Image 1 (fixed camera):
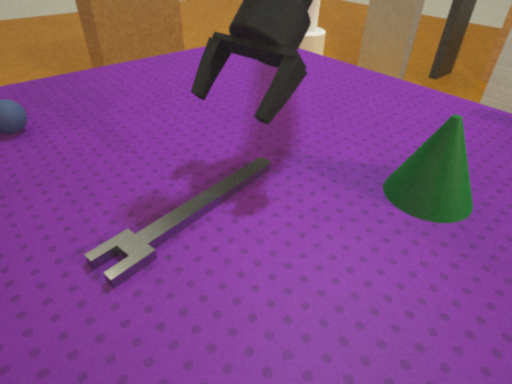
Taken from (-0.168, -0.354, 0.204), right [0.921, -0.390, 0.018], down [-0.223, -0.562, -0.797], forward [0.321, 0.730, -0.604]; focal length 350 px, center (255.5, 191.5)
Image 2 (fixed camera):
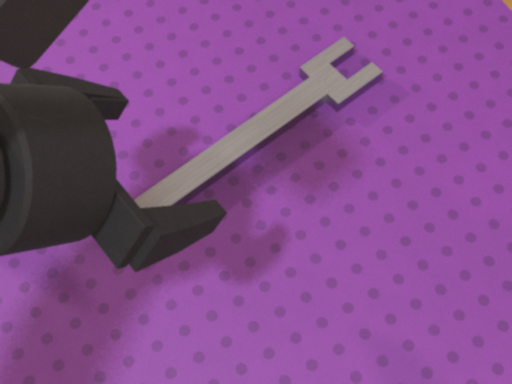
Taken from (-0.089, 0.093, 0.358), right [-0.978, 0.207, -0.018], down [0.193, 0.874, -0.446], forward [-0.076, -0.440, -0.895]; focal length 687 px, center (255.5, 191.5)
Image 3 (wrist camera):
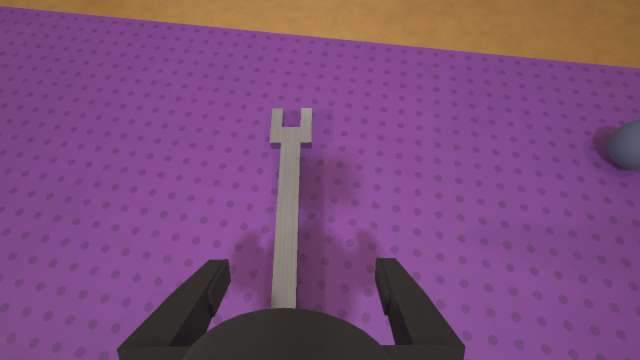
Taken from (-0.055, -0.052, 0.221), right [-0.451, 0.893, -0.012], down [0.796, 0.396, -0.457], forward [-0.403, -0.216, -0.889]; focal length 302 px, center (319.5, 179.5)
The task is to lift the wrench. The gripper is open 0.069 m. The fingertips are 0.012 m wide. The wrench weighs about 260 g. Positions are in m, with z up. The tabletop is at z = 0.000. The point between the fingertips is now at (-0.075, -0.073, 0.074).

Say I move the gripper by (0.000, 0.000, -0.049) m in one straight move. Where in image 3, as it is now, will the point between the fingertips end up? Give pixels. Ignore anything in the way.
(307, 284)

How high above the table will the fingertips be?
0.026 m

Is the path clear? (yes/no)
yes

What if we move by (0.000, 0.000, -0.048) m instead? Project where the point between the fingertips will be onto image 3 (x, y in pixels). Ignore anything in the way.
(307, 284)

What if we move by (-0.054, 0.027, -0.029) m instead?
(386, 217)

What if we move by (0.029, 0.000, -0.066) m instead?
(287, 331)

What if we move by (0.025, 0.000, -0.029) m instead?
(283, 322)

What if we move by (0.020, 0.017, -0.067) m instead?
(317, 331)

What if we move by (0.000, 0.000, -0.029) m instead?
(305, 279)

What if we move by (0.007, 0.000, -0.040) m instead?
(300, 293)

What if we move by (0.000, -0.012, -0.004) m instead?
(282, 259)
